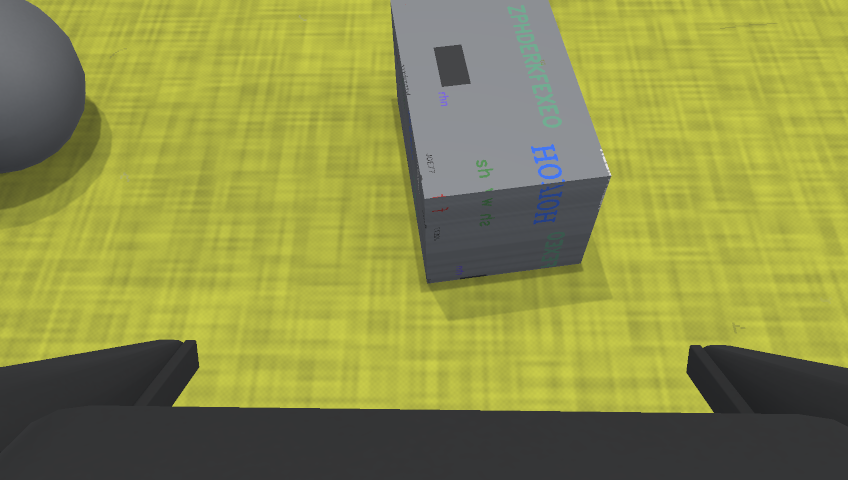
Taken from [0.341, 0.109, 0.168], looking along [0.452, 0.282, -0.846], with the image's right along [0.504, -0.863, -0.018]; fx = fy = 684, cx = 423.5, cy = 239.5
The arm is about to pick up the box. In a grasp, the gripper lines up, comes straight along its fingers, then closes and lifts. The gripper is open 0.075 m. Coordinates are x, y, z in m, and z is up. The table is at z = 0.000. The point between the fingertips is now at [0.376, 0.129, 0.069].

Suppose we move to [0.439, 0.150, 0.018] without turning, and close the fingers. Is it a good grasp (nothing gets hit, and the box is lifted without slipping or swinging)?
Yes
